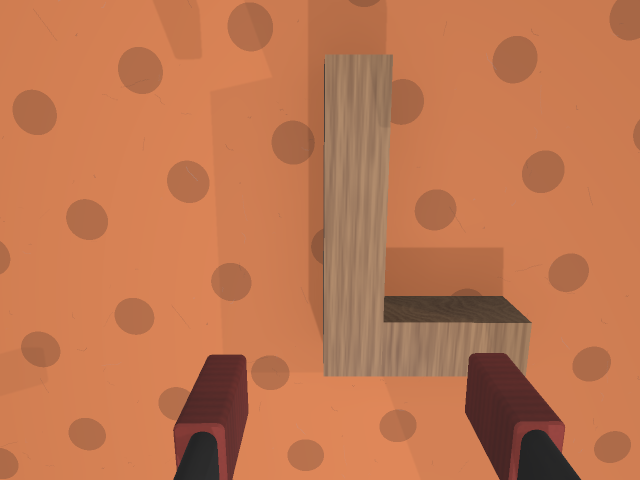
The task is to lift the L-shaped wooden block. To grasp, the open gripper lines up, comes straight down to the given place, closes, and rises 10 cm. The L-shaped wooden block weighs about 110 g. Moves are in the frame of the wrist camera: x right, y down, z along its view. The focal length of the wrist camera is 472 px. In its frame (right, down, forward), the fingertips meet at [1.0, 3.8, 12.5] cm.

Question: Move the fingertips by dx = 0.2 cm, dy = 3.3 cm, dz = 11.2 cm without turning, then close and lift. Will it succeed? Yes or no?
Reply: No

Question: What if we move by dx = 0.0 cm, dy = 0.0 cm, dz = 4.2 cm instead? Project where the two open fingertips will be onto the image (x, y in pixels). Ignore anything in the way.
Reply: [265, 348] and [429, 348]

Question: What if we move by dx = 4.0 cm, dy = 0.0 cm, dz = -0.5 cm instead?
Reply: [401, 390] and [627, 389]
